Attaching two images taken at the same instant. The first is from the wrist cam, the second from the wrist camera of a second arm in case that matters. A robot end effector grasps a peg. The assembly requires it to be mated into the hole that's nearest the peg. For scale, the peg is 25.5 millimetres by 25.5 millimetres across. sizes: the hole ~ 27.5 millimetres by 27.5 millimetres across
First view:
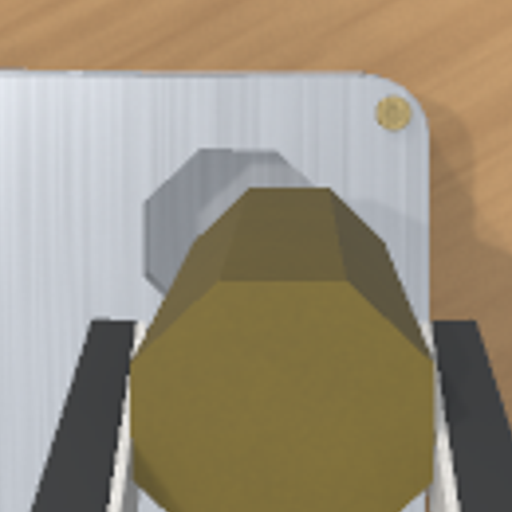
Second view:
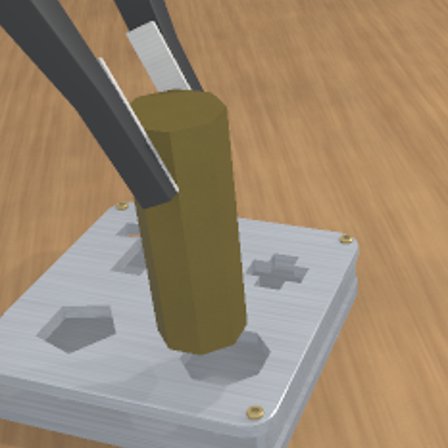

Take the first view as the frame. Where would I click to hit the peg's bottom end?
[289, 279]
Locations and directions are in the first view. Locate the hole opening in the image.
[237, 241]
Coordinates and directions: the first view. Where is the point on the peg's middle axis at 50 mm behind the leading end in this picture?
[285, 367]
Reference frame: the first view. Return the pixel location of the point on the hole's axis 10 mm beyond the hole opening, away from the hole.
[235, 251]
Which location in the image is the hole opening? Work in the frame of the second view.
[225, 355]
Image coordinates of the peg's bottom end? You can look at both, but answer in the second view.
[202, 326]
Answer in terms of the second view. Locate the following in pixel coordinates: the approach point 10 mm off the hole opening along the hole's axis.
[222, 331]
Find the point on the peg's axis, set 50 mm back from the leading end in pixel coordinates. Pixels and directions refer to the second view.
[182, 182]
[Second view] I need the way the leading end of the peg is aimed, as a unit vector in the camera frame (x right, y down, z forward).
[0.03, 0.80, 0.61]
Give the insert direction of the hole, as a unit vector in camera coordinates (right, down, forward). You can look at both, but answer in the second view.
[0.03, 0.79, 0.61]
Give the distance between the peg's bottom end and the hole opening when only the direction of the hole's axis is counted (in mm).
17.3 mm
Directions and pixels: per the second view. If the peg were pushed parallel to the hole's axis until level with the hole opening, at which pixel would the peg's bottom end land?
[208, 368]
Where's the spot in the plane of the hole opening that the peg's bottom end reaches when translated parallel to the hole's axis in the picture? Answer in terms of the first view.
[288, 259]
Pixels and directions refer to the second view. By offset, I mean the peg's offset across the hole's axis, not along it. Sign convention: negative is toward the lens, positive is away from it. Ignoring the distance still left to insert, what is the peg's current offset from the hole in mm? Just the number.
-5.4
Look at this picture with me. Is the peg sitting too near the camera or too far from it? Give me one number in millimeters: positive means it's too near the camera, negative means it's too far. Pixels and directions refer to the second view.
+5.4 mm
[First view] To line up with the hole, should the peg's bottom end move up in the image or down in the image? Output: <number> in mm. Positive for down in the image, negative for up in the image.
-2.7
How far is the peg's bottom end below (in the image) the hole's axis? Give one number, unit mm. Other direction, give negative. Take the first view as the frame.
2.7
